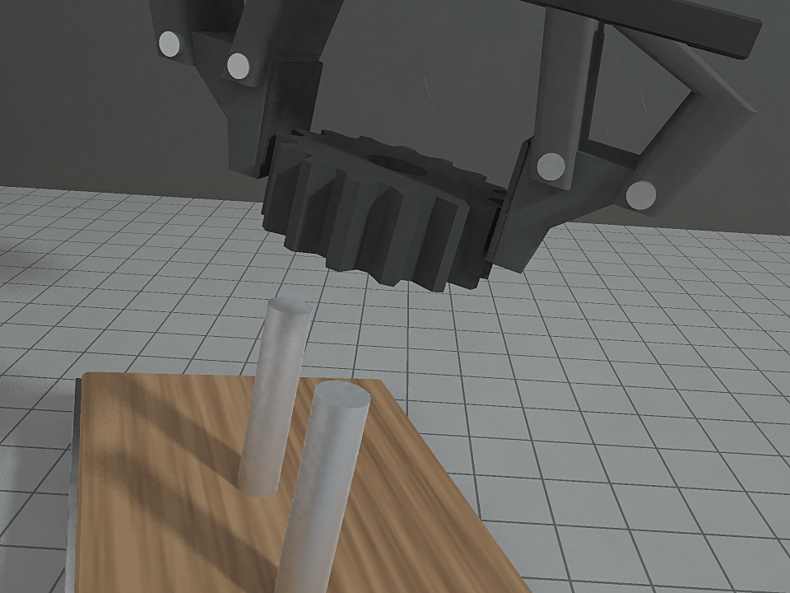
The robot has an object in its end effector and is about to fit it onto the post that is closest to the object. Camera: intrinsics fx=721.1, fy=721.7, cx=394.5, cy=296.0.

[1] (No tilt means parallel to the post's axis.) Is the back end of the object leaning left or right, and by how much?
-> Right, 2.5°
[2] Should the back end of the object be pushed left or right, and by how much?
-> Left, 2.5°
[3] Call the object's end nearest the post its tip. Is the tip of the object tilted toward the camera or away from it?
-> away
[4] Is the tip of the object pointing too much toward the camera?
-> No
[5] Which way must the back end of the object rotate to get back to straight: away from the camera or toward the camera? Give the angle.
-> Away from the camera, 2.3°
